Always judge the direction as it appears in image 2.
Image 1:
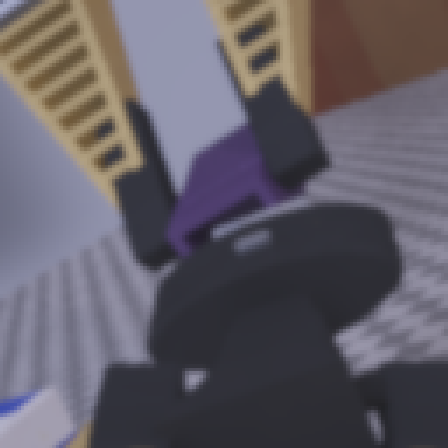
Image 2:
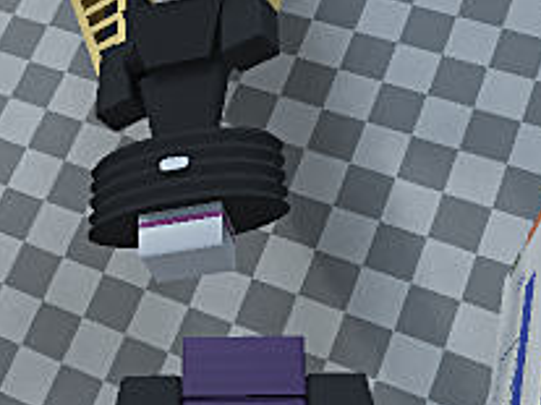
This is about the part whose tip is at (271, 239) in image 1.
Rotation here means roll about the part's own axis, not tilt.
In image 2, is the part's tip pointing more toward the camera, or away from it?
toward
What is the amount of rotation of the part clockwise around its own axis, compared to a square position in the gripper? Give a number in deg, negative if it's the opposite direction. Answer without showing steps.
21
